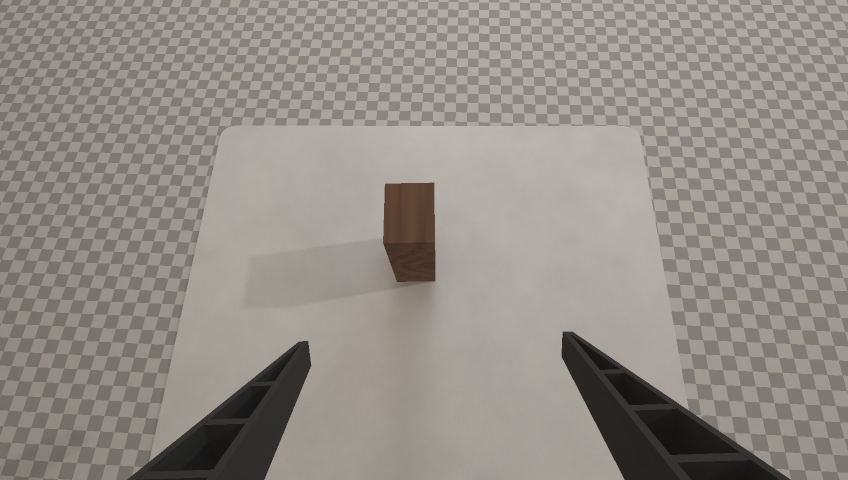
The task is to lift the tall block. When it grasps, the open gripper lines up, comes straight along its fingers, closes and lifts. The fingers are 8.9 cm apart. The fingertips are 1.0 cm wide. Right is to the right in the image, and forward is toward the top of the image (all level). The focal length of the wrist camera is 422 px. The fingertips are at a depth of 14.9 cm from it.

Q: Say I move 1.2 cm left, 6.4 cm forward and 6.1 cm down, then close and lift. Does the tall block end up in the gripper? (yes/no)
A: yes

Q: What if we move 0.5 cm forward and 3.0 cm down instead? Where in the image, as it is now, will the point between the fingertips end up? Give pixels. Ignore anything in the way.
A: (435, 342)

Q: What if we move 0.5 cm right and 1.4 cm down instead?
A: (447, 352)

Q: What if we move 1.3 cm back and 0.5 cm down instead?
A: (435, 389)

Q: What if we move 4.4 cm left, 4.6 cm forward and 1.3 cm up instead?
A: (311, 216)

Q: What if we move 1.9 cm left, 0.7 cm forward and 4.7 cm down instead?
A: (395, 344)

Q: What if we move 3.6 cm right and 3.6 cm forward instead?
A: (528, 251)

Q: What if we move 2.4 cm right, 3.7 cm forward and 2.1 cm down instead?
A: (492, 265)
